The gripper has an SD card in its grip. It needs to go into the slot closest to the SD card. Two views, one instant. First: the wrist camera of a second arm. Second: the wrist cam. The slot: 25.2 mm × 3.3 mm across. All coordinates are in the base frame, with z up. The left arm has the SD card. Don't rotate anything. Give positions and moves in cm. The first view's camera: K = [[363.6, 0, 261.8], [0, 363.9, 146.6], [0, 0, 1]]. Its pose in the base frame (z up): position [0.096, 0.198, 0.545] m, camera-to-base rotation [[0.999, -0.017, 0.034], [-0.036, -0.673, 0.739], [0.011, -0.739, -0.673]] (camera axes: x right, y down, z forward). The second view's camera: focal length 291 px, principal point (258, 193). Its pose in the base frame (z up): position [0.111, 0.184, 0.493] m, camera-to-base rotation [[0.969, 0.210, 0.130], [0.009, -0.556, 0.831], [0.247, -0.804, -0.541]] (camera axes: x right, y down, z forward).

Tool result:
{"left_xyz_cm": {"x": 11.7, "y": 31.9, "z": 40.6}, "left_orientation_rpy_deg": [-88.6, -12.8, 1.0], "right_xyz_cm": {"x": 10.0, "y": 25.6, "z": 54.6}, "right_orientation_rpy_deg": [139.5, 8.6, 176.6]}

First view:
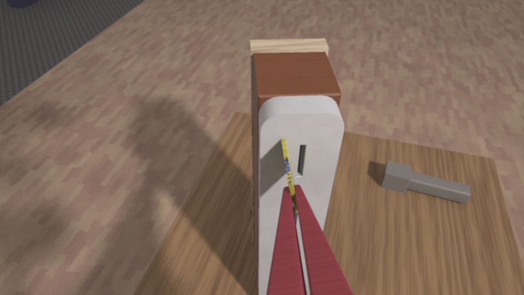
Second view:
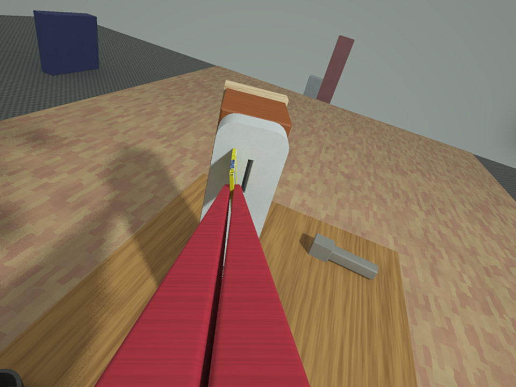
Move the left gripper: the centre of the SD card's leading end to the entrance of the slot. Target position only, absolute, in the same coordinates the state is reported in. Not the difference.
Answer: {"x": 12.6, "y": 31.9, "z": 39.9}
